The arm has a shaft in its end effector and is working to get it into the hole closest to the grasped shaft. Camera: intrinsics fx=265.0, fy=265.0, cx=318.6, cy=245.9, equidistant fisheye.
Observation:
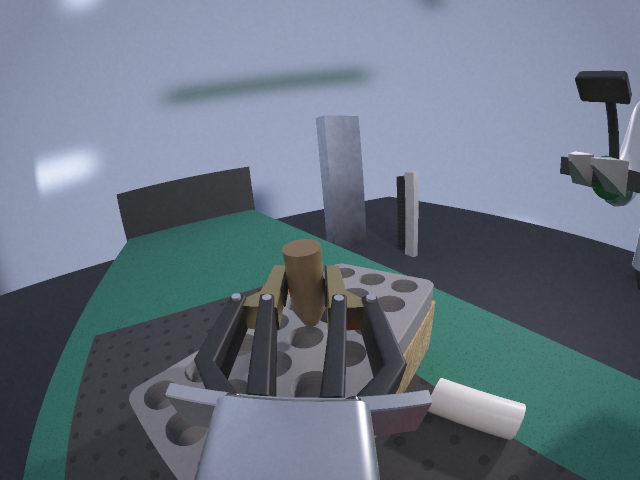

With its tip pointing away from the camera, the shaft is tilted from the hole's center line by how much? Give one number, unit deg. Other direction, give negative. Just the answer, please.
7
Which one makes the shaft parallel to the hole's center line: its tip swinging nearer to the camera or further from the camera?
nearer
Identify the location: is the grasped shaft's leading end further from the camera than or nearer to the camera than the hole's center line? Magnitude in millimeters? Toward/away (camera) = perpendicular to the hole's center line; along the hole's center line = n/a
further, 1.4 mm
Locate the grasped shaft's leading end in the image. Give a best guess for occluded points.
(311,320)
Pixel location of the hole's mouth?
(305,336)
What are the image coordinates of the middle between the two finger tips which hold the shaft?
(306,275)
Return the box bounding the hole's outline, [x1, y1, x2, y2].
[287, 326, 323, 348]
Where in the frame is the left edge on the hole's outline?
(287,338)
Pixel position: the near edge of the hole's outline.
(307,348)
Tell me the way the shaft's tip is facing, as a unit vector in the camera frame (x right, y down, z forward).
[0.08, 0.89, 0.44]
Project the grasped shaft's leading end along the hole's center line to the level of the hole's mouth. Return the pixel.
(313,334)
